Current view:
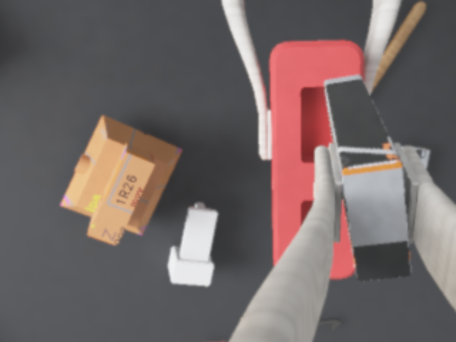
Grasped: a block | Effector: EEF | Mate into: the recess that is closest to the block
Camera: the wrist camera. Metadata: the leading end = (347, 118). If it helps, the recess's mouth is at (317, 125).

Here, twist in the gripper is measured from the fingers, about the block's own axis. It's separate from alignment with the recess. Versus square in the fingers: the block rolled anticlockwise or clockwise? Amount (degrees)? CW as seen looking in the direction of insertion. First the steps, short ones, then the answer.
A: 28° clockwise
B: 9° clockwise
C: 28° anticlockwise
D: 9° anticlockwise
Across its leading end, its midline runs from (329, 121) to (366, 115)
Square in the fingers, that would run from (329, 118) to (366, 118)
So it's rolled about 9° anticlockwise
Answer: D

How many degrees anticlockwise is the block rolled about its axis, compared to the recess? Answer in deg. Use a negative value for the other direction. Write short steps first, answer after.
Across its leading end, its midline runs from (329, 121) to (366, 115)
Matched to the recess, that would run from (329, 118) to (366, 118)
So it's rolled about 9° anticlockwise
Answer: 9

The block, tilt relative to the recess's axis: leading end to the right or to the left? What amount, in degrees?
Right, 3°

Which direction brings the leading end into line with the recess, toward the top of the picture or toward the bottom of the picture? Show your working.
Leading end at (347, 118), recess at (317, 125)
Gap along the axis ≈ 24.8 mm
Pushed straight in, it lands at (335, 106)
Its miss has a component of 18.7 px toward the top of the picture
Scale that way ≈ 2.8 px/mm
Offset = 18.7 / 2.8 = 6.7 mm
Answer: Down

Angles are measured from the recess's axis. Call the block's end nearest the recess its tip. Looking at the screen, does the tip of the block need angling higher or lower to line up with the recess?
Lower

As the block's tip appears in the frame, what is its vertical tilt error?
Tip tilted up
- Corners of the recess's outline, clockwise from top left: (300, 86), (335, 86), (334, 162), (300, 163)
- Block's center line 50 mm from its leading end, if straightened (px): (390, 162)
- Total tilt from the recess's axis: 12°
